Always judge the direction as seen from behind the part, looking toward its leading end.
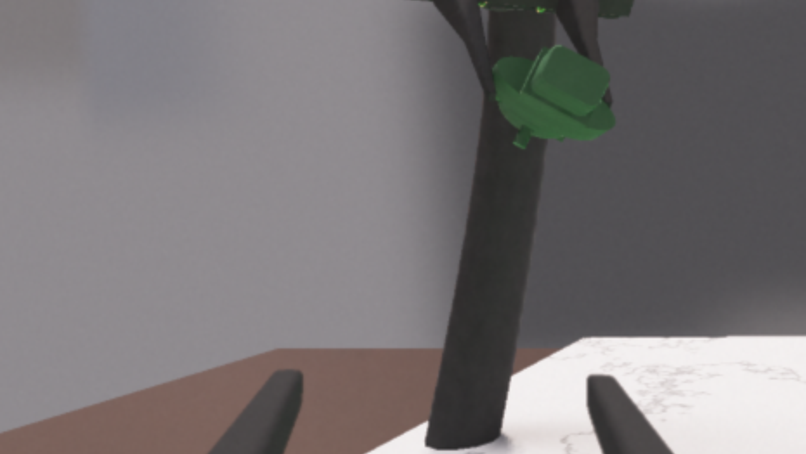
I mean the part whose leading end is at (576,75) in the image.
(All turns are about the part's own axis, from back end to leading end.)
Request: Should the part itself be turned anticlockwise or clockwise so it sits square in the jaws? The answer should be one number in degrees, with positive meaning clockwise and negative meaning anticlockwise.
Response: 24.4

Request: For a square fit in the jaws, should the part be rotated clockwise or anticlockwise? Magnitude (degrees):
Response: clockwise, 24.4°
